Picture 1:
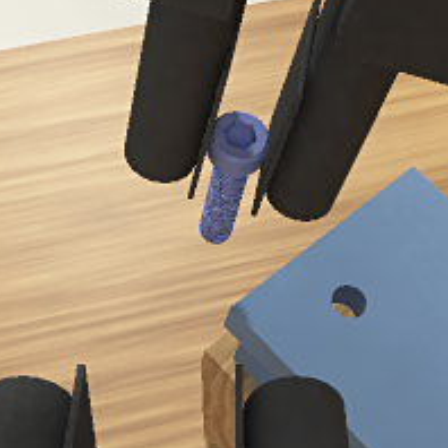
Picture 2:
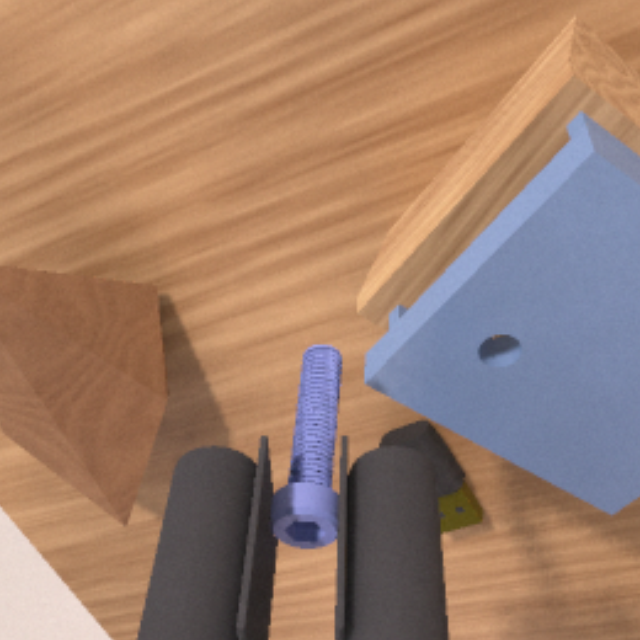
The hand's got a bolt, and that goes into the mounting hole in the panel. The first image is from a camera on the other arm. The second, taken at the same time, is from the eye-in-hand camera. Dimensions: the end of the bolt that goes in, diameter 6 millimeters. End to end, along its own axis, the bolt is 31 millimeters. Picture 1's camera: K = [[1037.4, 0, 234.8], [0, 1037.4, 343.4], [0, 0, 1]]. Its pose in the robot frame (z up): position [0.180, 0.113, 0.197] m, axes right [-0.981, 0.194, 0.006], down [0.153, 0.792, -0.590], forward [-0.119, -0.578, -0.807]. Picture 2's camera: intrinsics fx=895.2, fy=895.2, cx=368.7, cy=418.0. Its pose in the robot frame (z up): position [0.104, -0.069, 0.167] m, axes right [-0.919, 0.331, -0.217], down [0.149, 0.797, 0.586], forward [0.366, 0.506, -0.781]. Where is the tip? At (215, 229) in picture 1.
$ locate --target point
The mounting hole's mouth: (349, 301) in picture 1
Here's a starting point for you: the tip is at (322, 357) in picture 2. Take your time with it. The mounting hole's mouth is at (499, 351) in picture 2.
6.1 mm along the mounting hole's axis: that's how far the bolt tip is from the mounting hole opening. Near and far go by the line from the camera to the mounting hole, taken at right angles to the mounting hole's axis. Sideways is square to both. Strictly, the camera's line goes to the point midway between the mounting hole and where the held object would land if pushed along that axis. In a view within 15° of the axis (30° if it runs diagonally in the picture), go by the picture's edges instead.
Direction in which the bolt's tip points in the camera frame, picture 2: [0.04, -0.76, 0.64]
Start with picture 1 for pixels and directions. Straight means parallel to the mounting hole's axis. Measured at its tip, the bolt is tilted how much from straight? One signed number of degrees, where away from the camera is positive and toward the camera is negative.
+5°
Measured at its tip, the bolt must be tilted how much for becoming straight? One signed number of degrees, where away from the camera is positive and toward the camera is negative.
-5°
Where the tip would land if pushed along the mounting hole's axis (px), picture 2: (324, 330)
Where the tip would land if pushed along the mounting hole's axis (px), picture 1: (209, 247)
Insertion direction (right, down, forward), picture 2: [0.01, -0.71, 0.70]
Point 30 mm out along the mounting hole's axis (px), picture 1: (402, 213)
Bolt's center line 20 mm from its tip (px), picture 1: (230, 171)
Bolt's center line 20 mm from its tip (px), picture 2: (311, 464)
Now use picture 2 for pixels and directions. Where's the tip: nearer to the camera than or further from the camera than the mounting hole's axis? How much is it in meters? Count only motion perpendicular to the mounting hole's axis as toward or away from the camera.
0.0054 m nearer
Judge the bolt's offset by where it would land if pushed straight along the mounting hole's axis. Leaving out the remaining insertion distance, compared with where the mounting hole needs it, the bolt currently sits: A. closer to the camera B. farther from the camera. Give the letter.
A
